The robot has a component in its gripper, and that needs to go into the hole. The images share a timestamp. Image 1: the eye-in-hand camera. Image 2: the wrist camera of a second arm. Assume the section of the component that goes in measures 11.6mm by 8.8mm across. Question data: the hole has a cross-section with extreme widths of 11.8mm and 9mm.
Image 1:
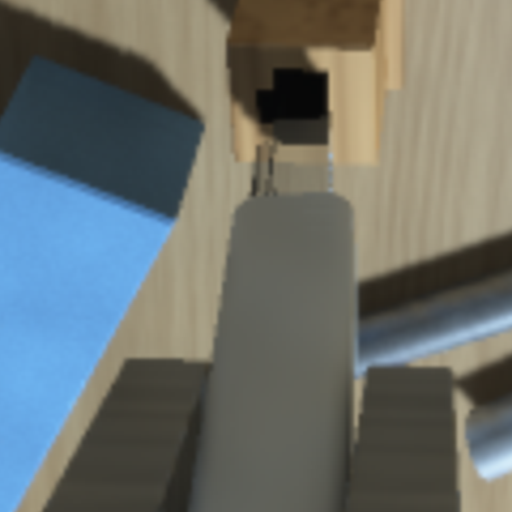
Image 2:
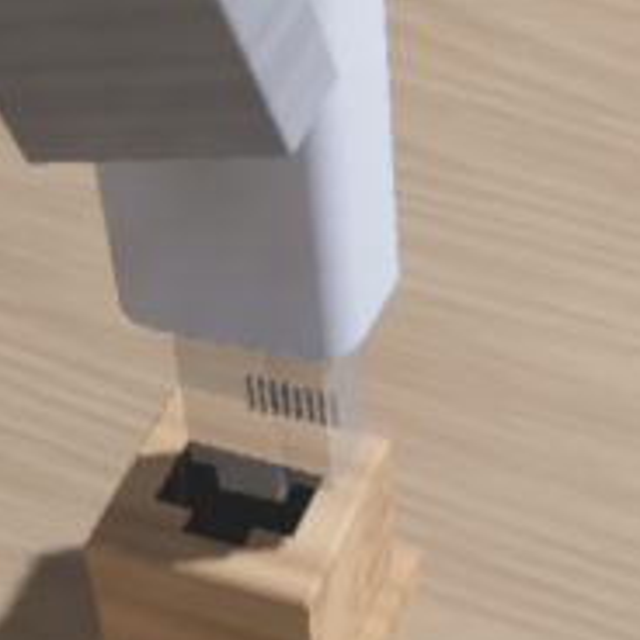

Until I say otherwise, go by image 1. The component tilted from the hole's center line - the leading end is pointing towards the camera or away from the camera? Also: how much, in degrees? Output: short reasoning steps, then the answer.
If it were straight, the component would be seen about 46° from end-on
It's seen about 41° from end-on
Its back end leans 46 - 41 = 5° towards the camera, so its leading end points away from the camera
Final answer: 5 degrees away
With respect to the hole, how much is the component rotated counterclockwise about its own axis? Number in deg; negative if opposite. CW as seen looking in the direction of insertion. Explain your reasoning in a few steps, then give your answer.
Across its leading end, its midline runs from (267, 159) to (340, 156)
Matched to the hole, that would run from (267, 159) to (340, 156)
So it's rolled about 0°
Final answer: 0
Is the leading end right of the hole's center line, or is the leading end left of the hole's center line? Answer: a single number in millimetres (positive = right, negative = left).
+1.5
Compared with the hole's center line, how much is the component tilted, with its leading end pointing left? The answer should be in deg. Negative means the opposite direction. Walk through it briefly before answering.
Leading end at (304, 157)
30 mm back along its center line: (285, 381)
If it were straight, that would be at (256, 397)
The difference has a component of 24.8 px right
At about 10.3 px/mm, that's 24.8 / 10.3 = 2.4 mm
Its back end leans asin(2.4 / 30) = 5° that way, so its leading end points left
Final answer: +5
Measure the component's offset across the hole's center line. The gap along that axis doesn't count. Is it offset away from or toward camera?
Away
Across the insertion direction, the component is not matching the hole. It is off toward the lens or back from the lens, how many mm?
Back from the lens, 3.0 mm.
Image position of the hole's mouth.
(302, 107)
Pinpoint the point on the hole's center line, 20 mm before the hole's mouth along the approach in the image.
(273, 244)
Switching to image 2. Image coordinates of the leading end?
(278, 450)
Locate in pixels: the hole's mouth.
(239, 488)
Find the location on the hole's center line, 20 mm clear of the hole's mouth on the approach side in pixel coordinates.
(218, 304)
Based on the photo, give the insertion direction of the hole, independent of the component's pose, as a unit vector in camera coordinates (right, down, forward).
[0.00, 0.58, 0.82]
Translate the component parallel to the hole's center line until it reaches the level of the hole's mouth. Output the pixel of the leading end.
(282, 490)
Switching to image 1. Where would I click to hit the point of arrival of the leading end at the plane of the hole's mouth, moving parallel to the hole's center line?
(310, 128)
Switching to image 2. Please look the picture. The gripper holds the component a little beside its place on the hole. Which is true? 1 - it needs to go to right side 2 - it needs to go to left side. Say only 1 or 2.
2
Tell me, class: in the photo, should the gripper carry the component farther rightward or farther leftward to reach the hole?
It should carry it farther leftward.
